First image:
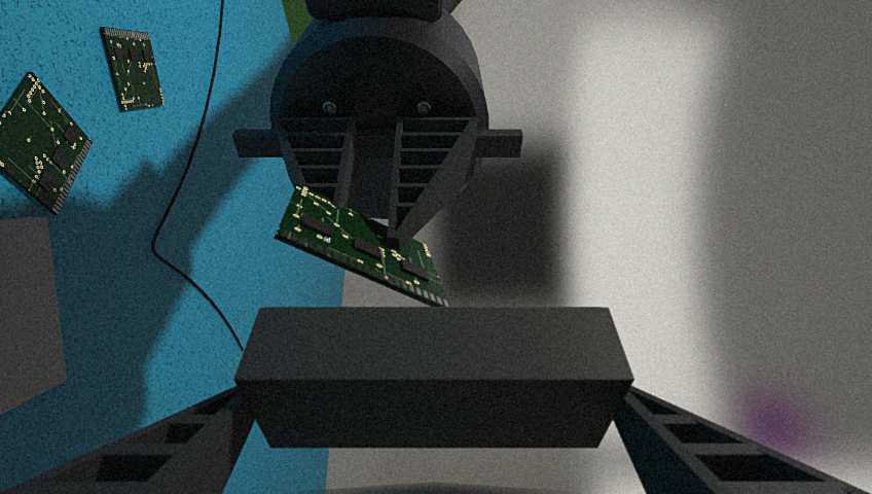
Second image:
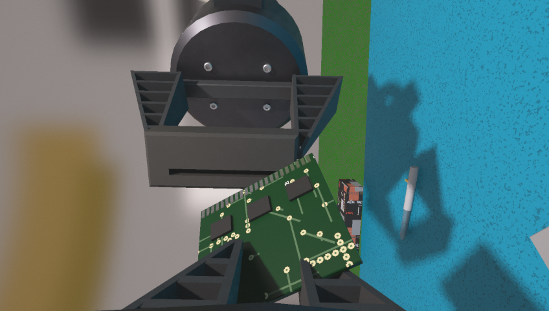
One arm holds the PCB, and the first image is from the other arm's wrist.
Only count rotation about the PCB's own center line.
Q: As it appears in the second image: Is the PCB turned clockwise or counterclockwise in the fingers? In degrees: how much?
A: 30° counterclockwise

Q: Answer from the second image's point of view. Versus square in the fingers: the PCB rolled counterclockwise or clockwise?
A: counterclockwise

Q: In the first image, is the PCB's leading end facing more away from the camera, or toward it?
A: toward

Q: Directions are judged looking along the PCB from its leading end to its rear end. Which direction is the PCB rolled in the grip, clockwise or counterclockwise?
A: clockwise

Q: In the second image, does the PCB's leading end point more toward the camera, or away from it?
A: away
